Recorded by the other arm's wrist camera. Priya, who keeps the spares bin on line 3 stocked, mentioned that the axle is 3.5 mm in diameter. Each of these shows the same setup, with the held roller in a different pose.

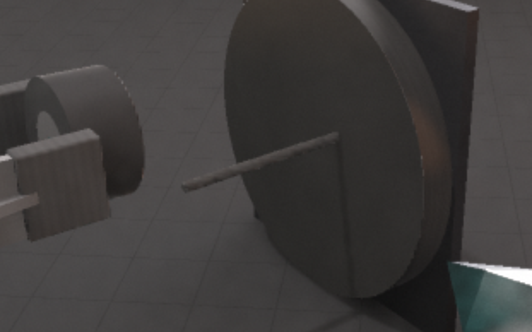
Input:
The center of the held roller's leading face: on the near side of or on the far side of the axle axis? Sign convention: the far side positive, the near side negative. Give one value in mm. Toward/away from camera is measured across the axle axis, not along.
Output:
-13.0
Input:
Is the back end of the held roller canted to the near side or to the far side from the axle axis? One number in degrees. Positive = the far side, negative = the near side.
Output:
-1
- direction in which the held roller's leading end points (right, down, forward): [0.82, -0.26, 0.51]

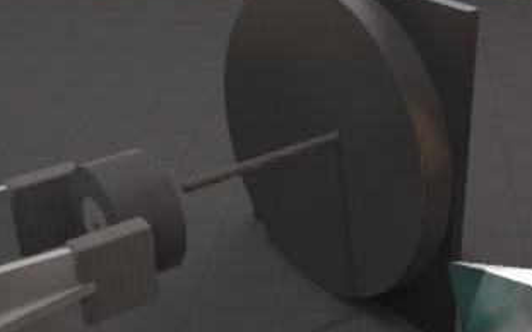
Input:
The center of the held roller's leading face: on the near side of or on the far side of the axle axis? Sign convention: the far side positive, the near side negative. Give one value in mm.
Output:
-5.3
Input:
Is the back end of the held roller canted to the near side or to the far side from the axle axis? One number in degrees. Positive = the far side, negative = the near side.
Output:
0
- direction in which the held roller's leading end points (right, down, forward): [0.81, -0.30, 0.50]

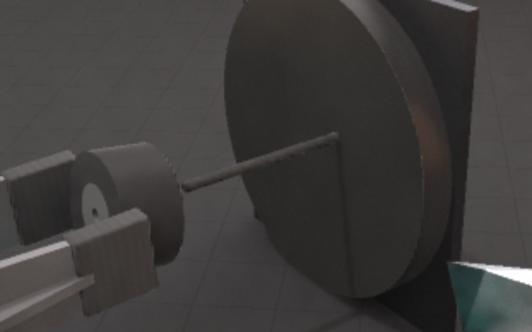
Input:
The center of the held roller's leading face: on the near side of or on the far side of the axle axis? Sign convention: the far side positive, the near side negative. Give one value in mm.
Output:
-3.1
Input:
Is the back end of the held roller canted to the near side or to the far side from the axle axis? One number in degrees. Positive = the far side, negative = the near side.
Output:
-4
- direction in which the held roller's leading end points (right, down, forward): [0.81, -0.18, 0.56]

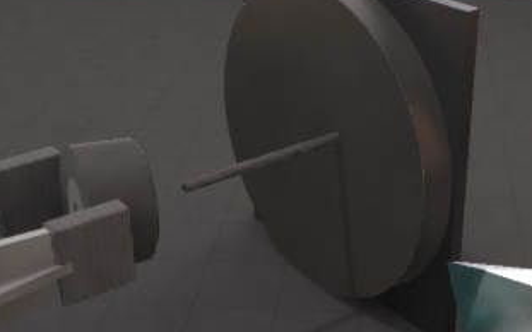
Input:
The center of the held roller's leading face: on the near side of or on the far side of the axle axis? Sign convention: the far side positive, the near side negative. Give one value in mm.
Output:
-1.2
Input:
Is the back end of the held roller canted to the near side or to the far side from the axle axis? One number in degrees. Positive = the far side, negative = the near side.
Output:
6
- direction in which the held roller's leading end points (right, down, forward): [0.90, -0.15, 0.41]

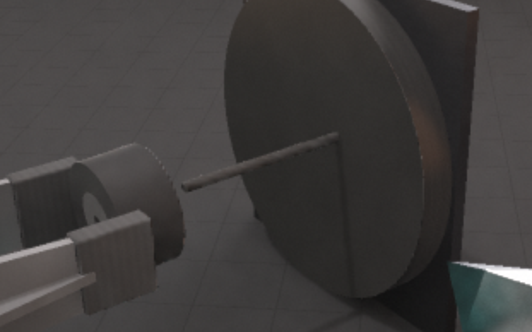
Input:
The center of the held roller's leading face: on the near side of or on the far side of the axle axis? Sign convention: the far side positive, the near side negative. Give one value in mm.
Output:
0.8
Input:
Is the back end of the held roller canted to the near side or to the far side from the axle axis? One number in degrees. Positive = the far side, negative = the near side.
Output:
1
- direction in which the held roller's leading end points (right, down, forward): [0.81, -0.34, 0.48]

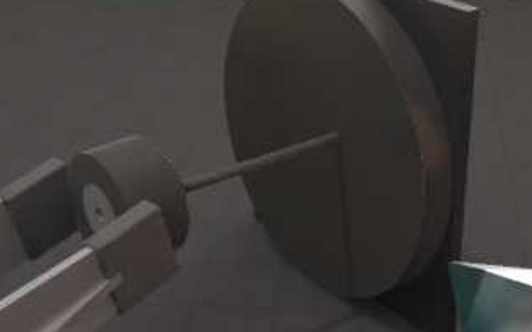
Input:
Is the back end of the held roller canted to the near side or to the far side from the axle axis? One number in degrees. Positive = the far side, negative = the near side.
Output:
-5
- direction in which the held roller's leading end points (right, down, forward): [0.75, -0.33, 0.57]

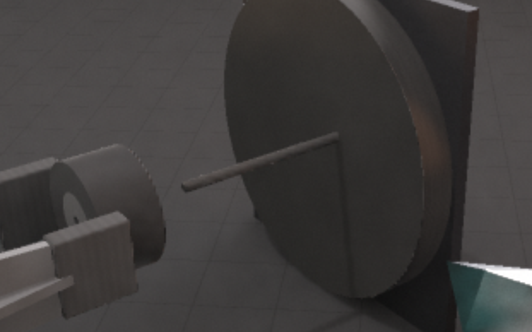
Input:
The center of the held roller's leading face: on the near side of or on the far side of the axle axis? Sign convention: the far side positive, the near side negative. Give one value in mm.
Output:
0.0
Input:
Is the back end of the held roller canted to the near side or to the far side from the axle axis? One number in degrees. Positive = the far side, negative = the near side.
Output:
0
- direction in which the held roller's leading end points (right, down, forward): [0.81, -0.30, 0.50]

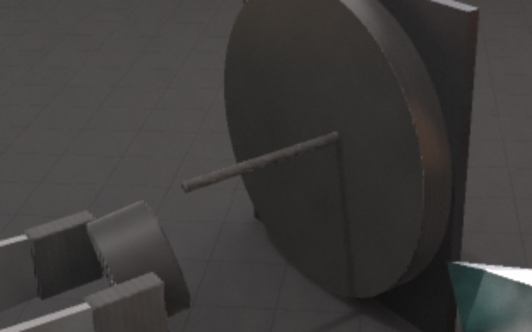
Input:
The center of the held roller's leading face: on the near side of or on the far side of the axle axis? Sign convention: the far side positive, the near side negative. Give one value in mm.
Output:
11.1
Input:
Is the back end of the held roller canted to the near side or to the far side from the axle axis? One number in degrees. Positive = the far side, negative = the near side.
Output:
16
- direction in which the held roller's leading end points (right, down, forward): [0.88, -0.40, 0.24]
